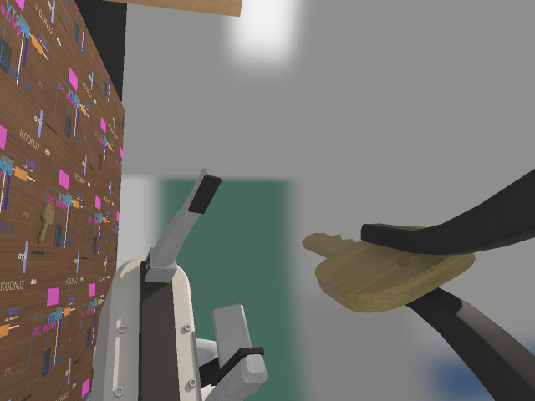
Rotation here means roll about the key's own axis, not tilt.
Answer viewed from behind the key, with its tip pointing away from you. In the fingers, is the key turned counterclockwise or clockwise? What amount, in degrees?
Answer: counterclockwise, 23 degrees

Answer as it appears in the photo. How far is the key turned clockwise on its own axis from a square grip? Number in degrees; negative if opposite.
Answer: -23

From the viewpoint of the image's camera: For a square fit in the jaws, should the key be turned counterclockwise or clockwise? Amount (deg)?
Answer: clockwise, 23 degrees

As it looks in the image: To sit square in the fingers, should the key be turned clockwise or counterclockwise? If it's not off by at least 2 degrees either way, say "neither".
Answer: clockwise
